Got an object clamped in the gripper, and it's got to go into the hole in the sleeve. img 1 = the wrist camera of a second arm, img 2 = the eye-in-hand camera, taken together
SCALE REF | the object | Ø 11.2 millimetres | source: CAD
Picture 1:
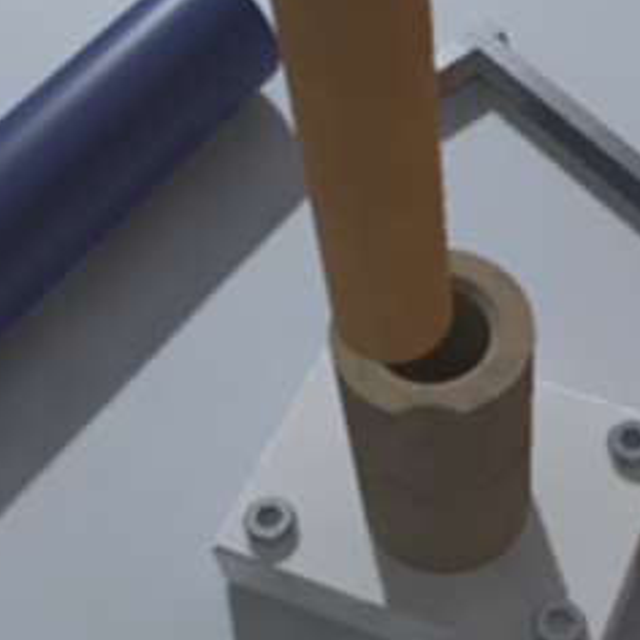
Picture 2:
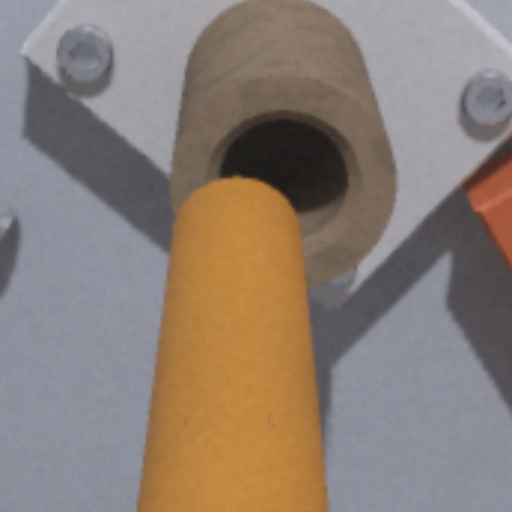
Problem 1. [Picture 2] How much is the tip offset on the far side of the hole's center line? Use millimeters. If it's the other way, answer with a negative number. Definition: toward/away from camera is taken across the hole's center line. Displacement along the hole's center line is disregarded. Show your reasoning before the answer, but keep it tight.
Picture 2: tip at [236, 238], hole at [283, 186]
Picture 1: tip at [392, 313], hole at [431, 328]
Let g be the gap along the axis, d the offset away from picture 2's camera, and s the offset to the right in picture 2
s ≈ -4.3 mm
In picture 2 it looks 4.2 mm out along the axis: 0.33 g + 0.94 d + 0.05 s = 4.2
In picture 1 it looks 1.7 mm out along the axis: 0.59 g - 0.78 d + 0.23 s = 1.7
Solving: g = 7.4 mm, d = 2.1 mm
Answer: 2.1
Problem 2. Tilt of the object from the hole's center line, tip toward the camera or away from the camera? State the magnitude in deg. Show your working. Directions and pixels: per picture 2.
If it were straight, the object would be seen about 21° from end-on
It's seen about 21° from end-on
Its back end leans 21 - 21 = 0°
Answer: 0°
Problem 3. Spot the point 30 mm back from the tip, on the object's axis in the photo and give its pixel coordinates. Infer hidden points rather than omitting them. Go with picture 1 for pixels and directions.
[360, 69]
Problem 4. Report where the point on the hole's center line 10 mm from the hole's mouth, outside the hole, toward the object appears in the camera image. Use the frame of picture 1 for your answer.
[425, 265]
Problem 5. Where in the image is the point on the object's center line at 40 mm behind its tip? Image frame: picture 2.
[233, 471]
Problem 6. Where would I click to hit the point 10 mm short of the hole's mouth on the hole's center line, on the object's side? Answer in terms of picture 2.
[286, 224]
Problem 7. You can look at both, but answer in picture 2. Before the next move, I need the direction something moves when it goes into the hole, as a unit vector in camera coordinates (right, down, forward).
[0.00, -0.36, 0.93]
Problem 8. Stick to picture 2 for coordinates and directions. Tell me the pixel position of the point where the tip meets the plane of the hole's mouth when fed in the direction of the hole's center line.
[237, 209]
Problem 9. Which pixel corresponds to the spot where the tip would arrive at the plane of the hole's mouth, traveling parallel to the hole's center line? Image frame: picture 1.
[398, 358]
